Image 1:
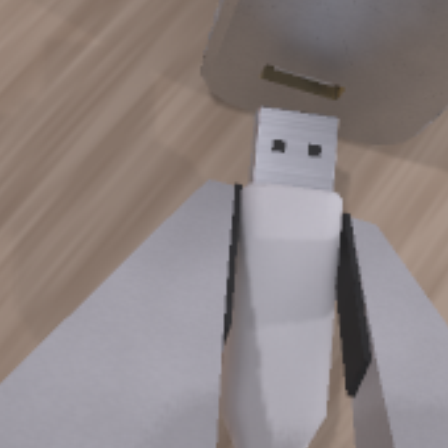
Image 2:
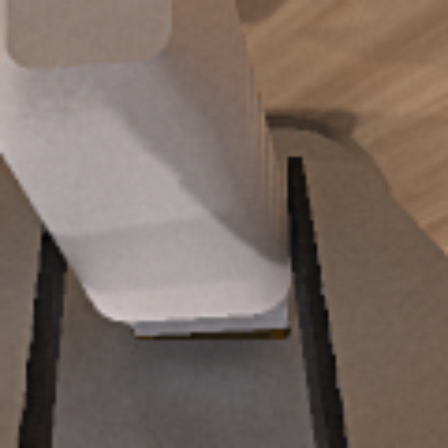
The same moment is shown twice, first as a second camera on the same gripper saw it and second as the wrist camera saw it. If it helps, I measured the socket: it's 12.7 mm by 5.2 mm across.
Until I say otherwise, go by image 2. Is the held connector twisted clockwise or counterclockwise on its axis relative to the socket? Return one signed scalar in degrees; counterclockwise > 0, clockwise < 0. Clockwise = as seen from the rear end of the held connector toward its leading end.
1
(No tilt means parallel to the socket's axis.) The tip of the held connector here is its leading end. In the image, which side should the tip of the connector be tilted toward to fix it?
Left
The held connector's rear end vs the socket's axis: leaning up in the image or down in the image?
up
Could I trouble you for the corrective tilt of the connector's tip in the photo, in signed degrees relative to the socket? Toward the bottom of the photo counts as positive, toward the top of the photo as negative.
-5°
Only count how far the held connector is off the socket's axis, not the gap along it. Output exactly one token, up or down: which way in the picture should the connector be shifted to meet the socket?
up
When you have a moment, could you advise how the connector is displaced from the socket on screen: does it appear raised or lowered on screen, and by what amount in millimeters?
Lowered, 1.2 mm
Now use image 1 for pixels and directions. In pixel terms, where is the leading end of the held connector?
(296, 115)
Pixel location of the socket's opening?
(302, 82)
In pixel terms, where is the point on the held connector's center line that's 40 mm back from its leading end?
(273, 387)
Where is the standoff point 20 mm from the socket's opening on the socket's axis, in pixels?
(275, 204)
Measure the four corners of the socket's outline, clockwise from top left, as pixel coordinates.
(266, 64), (346, 88), (336, 101), (258, 78)
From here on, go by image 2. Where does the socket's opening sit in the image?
(211, 308)
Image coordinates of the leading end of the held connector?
(212, 305)
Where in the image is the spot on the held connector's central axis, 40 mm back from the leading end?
(120, 86)
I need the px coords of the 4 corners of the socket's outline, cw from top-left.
(133, 277), (289, 276), (291, 339), (133, 339)
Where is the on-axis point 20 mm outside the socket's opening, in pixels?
(214, 242)
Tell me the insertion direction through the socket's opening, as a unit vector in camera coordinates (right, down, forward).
[0.02, 0.29, 0.96]
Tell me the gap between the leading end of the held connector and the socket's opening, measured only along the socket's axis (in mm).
6.1 mm
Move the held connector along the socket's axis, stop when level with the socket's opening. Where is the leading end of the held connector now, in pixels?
(211, 322)
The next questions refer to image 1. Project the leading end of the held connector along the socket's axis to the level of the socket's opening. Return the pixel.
(304, 79)
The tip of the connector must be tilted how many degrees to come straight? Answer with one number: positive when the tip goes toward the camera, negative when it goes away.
-6°
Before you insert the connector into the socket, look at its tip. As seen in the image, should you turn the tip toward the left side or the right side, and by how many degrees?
The right side, 7 degrees
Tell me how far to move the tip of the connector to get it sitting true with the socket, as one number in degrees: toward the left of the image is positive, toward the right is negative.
-7°
